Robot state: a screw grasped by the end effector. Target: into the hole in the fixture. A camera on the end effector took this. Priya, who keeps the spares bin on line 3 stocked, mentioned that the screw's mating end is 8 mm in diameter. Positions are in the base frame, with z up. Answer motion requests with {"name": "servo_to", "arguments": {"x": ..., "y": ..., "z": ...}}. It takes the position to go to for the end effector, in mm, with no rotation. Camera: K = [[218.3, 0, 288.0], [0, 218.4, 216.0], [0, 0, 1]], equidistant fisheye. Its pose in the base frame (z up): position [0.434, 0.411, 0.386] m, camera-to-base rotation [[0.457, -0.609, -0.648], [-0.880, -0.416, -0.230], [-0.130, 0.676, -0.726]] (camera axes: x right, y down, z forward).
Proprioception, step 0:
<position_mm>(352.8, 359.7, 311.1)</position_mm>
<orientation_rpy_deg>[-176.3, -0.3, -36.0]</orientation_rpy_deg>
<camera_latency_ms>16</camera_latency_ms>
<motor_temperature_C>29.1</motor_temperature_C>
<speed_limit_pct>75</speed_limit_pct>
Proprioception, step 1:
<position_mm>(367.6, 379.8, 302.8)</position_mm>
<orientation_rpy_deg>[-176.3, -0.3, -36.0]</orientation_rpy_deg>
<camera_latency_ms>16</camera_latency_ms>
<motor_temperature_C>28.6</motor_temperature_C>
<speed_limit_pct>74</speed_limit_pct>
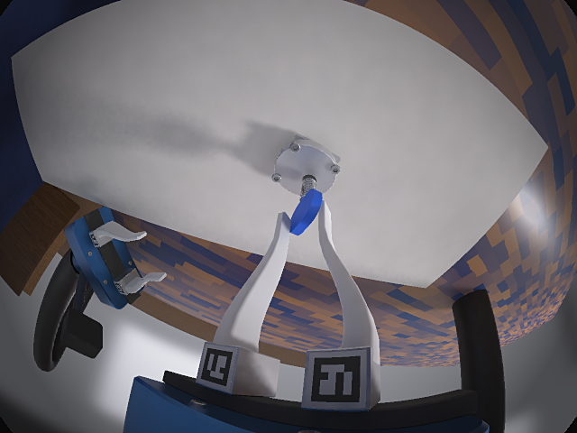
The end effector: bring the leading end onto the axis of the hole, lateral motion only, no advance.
{"name": "servo_to", "arguments": {"x": 366.5, "y": 379.7, "z": 302.8}}
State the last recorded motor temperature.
28.6 C
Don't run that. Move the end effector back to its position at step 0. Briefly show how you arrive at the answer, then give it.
Now at (367.6, 379.8, 302.8)
Move by (-14.8, -20.1, 8.3)
x: 367.6 - 14.8 = 352.8
y: 379.8 - 20.1 = 359.7
z: 302.8 + 8.3 = 311.1
=> {"name": "servo_to", "arguments": {"x": 352.8, "y": 359.7, "z": 311.1}}
